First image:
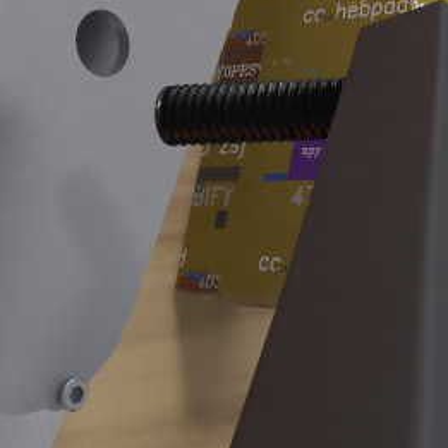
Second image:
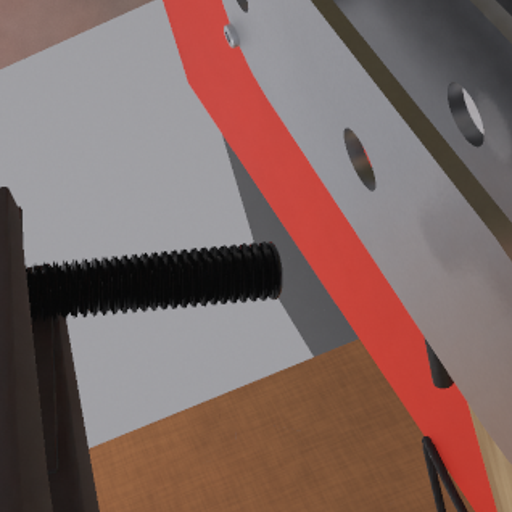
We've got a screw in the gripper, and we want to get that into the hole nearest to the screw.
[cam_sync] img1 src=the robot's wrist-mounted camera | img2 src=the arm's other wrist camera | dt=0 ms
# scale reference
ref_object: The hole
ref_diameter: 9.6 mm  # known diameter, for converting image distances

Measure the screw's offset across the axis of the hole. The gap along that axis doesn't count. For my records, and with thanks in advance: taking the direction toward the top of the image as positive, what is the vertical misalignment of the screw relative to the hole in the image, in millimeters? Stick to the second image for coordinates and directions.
-9 mm

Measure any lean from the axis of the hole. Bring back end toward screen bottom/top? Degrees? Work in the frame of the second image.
Toward screen bottom, 17°

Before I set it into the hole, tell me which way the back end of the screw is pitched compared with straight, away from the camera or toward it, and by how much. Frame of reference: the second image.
Toward the camera by 8°

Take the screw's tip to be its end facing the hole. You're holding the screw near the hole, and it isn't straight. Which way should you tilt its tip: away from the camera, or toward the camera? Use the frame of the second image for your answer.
toward

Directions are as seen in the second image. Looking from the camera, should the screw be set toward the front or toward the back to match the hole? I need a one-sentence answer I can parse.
It should be set toward the back.

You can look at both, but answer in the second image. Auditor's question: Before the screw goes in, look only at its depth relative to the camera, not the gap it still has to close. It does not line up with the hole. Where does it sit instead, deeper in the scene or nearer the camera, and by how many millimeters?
Nearer the camera, 8 mm
